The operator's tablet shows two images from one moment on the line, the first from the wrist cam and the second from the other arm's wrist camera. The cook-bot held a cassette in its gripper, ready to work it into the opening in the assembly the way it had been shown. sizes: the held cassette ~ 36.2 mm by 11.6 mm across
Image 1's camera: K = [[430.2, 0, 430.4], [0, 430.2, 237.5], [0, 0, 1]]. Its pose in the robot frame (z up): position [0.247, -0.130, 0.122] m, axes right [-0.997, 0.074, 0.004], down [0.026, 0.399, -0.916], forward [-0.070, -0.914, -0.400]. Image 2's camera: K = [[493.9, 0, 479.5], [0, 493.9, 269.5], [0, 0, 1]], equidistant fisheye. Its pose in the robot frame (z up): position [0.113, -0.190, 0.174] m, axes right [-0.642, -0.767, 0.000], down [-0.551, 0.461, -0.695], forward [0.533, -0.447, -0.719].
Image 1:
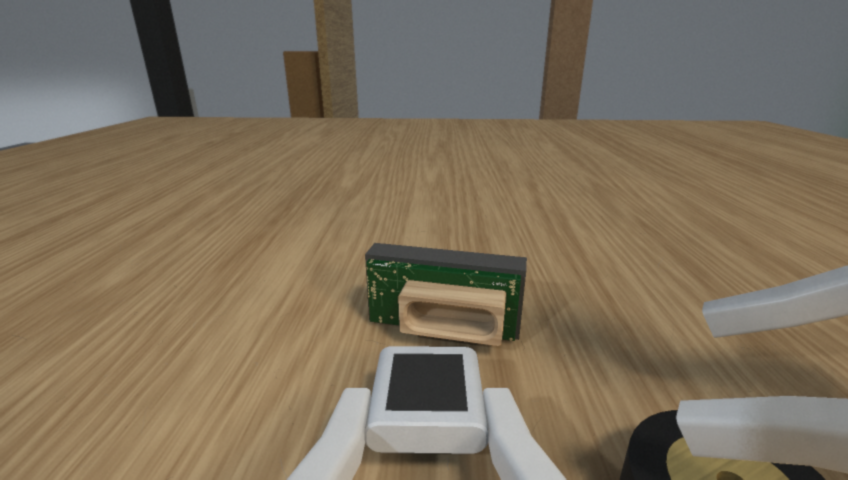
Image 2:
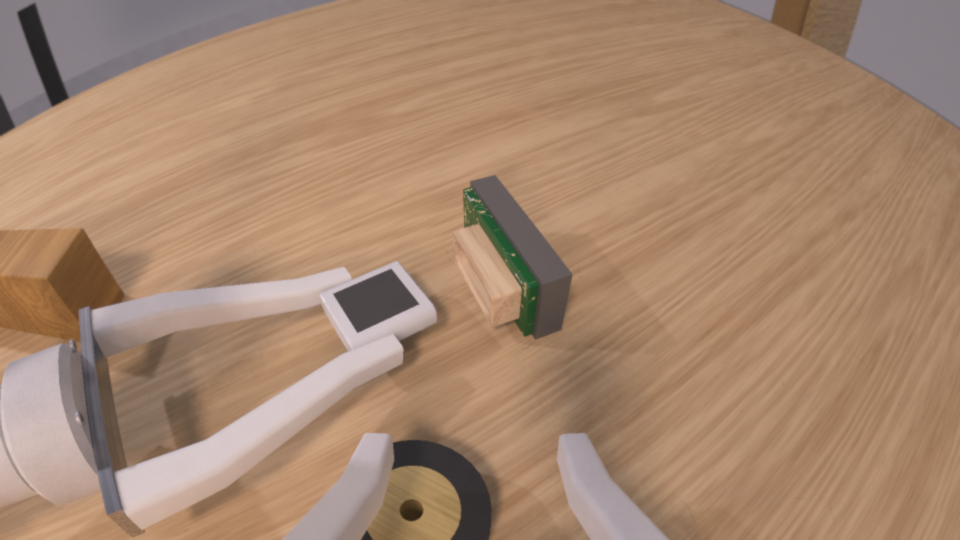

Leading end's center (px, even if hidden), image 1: (428, 358)
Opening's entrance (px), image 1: (449, 320)
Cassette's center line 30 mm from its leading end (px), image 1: (426, 418)
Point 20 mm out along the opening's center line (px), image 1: (440, 350)
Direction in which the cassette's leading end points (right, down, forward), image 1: [0.01, -0.35, 0.94]
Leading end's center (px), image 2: (416, 290)
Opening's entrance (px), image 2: (471, 278)
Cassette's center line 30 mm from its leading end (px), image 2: (353, 319)
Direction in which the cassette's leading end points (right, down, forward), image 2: [0.82, -0.38, 0.44]
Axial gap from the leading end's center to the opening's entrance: 24.1 mm
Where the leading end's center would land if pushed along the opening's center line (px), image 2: (468, 274)
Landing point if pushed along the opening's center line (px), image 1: (440, 322)

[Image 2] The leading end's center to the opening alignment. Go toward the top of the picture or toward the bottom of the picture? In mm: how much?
Down, 1.9 mm

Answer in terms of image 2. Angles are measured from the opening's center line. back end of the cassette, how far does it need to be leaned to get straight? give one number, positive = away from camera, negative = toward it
+10°

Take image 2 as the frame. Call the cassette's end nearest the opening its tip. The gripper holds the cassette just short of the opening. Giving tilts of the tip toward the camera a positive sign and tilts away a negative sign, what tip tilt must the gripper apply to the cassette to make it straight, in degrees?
+10°

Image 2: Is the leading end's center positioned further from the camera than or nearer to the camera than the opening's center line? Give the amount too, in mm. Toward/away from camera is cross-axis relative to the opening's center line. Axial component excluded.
Further, 3.4 mm

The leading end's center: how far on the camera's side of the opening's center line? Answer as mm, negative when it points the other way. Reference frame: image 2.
-3.4

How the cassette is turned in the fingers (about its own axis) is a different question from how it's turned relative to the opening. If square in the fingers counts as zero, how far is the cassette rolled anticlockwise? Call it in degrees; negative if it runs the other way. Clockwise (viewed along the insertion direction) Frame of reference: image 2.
0

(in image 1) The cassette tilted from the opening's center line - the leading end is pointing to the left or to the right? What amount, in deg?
Left, 11 degrees

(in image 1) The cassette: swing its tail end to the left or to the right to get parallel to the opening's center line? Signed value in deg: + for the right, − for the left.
-11
